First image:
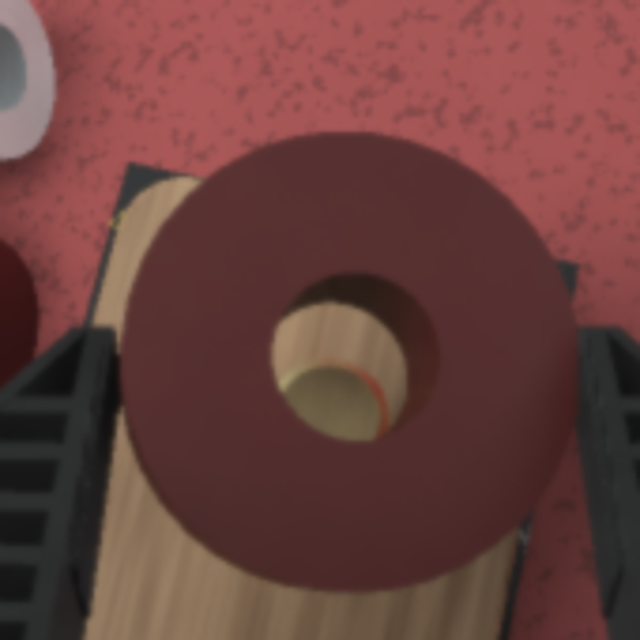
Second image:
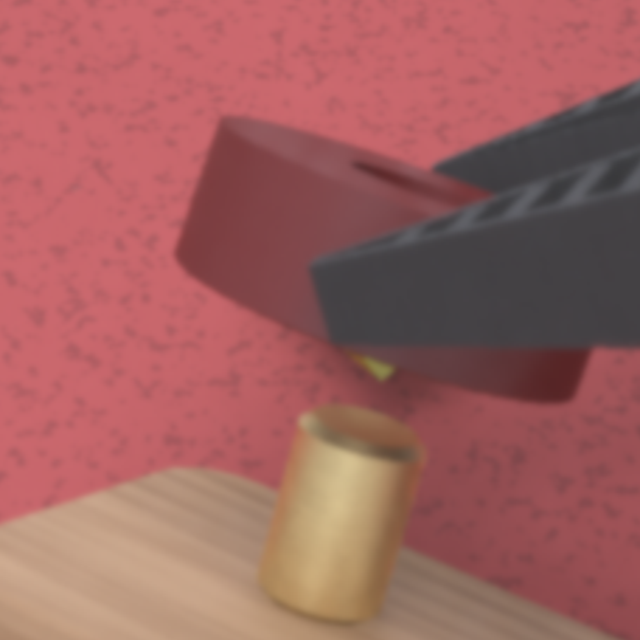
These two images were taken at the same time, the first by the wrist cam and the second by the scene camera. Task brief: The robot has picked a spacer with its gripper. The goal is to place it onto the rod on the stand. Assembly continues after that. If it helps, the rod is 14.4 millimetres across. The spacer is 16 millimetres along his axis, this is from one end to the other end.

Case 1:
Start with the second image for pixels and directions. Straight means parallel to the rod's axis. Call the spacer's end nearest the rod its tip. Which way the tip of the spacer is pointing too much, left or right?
It points too much to the left.
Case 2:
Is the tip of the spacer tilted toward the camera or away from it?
toward
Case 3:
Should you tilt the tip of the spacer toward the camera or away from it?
away
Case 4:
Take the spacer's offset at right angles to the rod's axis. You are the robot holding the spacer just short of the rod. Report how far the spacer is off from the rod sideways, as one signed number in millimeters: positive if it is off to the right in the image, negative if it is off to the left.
-2.2 mm
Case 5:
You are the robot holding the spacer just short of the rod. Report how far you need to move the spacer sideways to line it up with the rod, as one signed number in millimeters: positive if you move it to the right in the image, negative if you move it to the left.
+2.2 mm
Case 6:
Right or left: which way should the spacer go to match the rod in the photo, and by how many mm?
Right, 2.2 mm
